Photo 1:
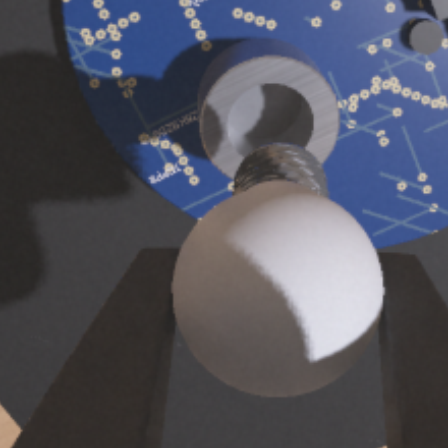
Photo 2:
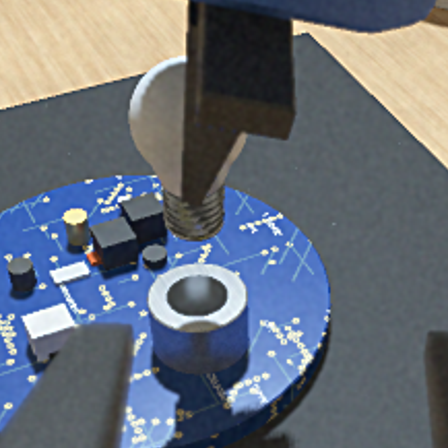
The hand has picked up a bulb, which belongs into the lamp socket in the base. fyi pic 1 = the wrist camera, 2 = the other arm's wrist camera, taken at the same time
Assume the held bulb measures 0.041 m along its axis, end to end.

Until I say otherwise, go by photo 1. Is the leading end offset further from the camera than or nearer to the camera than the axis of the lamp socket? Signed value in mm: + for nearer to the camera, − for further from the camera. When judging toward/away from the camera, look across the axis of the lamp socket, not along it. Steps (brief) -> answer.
Photo 1: leading end at [280, 183], lamp socket at [270, 125]
Photo 2: leading end at [194, 220], lamp socket at [197, 295]
Let g be the gap along the axis, d the offset away from photo 1's camera, and s the offset to the right in photo 1
s ≈ -1.5 mm
In photo 1 it looks 8.6 mm out along the axis: 0.34 g + 0.94 d + 0.02 s = 8.6
In photo 2 it looks 16.8 mm out along the axis: 0.74 g + 0.16 d + 0.66 s = 16.8
Solving: g = 23.9 mm, d = 0.5 mm
Answer: -0.5
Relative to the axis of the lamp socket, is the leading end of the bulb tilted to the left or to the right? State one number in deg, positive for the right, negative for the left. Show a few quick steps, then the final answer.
Leading end at [280, 183]
30 mm back along its center line: [277, 294]
If it were straight, that would be at [313, 286]
The difference has a component of 36.3 px to the left
At about 8.78 px/mm, that's 36.3 / 8.78 = 4.1 mm
Its back end leans asin(4.1 / 30) = 8° that way, so its leading end points to the right
Answer: +8
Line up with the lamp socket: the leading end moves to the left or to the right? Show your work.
Leading end at [280, 183], lamp socket at [270, 125]
Gap along the axis ≈ 24.1 mm
Pushed straight in, it lands at [263, 130]
Its miss has a component of 8.9 px to the left
Scale that way ≈ 5.74 px/mm
Offset = 8.9 / 5.74 = 1.6 mm
Answer: Right
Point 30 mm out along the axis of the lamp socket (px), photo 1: [295, 193]
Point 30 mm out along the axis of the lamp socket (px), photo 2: [188, 196]
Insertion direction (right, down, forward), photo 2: [-0.01, 0.67, 0.74]
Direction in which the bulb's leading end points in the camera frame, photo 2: [-0.05, 0.56, 0.82]
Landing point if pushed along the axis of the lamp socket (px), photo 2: [201, 299]
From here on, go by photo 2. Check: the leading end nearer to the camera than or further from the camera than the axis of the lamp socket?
Nearer
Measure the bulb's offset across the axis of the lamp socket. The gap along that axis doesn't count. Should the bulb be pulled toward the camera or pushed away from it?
pushed
